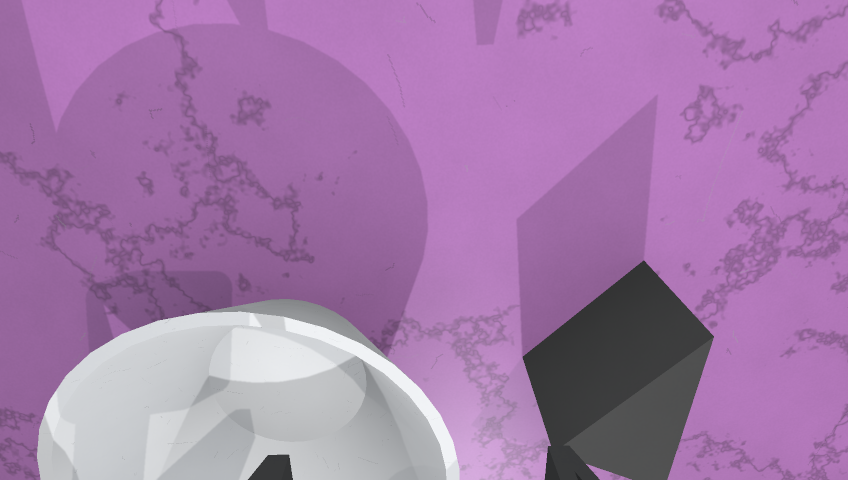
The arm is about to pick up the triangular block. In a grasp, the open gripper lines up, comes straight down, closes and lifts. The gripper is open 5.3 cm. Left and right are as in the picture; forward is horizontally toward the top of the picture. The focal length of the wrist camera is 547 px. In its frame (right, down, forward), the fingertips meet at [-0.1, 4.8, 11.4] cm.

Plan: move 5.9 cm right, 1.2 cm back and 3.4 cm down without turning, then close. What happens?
It's held firmly, and lifts cleanly.

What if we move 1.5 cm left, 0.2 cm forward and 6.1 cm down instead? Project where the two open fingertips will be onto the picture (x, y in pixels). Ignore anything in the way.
[279, 314] and [451, 310]

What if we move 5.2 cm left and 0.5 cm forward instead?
[33, 464] and [296, 455]

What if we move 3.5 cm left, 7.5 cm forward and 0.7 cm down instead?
[41, 107] and [364, 100]
